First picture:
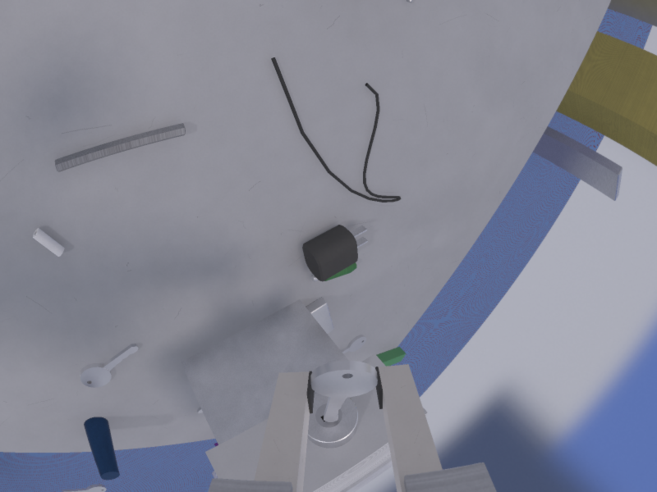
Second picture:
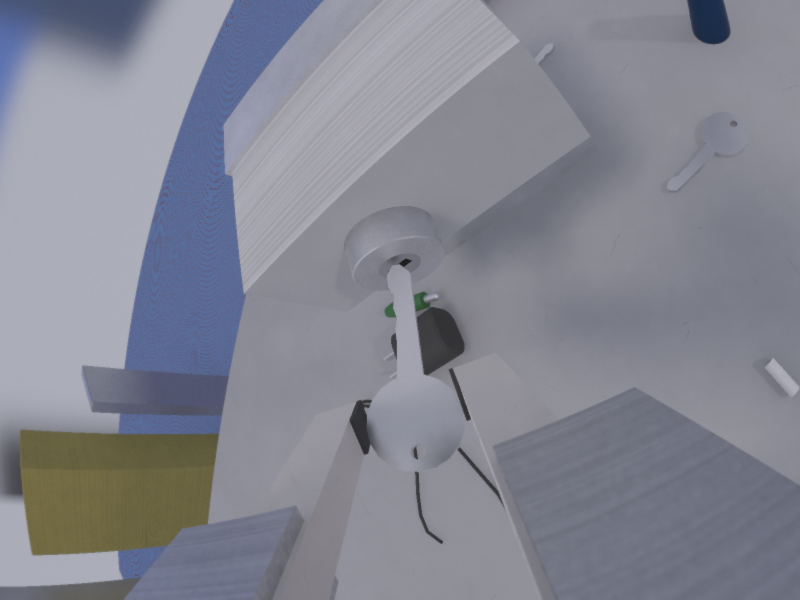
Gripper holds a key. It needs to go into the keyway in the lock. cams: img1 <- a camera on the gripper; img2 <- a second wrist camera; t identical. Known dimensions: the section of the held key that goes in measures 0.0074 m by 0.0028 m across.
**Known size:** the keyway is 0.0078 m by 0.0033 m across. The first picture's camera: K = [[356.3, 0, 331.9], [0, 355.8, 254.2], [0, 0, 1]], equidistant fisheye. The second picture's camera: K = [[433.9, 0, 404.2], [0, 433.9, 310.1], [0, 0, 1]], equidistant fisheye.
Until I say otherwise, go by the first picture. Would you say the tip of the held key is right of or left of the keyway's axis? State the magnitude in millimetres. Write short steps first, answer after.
Tip at [330, 419], keyway at [328, 415]
Gap along the axis ≈ 1.5 mm
Pushed straight in, it lands at [330, 420]
Its miss has a component of 0.8 px right
Scale that way ≈ 2.01 px/mm
Offset = 0.8 / 2.01 = 0.4 mm
=> right, 0.4 mm
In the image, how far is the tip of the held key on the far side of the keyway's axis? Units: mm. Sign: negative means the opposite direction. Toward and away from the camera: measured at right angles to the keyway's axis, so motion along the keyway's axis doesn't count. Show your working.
The first picture: tip at [330, 419], keyway at [328, 415]
The second picture: tip at [396, 267], keyway at [399, 266]
Let g be the gap along the axis, d the offset away from the first picture's camera, and s the offset to the right in the first picture
s ≈ 0.4 mm
In the first picture it looks -2.3 mm out along the axis: 0.34 g + 0.94 d = -2.3
In the second picture it looks -0.1 mm out along the axis: 0.87 g + 0.48 d + 0.09 s = -0.1
Solving: g = 1.5 mm, d = -3.0 mm
=> -3.0
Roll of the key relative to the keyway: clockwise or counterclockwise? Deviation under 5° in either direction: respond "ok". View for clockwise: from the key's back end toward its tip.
clockwise
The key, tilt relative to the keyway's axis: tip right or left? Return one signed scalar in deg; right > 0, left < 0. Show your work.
Tip at [330, 419]
50 mm back along its center line: [345, 375]
If it were straight, that would be at [321, 377]
The difference has a component of 23.9 px right
At about 2.68 px/mm, that's 23.9 / 2.68 = 8.9 mm
Its back end leans asin(8.9 / 50) = 10° that way, so its tip points left
=> -10
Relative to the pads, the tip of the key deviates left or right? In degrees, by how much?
left, 11°
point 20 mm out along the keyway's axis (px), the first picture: [325, 401]
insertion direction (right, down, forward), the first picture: [0.06, 0.71, 0.70]
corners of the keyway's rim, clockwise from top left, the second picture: [387, 271], [405, 258], [412, 260], [394, 274]
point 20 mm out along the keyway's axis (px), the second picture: [419, 325]
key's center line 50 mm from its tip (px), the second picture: [417, 440]
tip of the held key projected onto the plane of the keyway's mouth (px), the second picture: [395, 262]
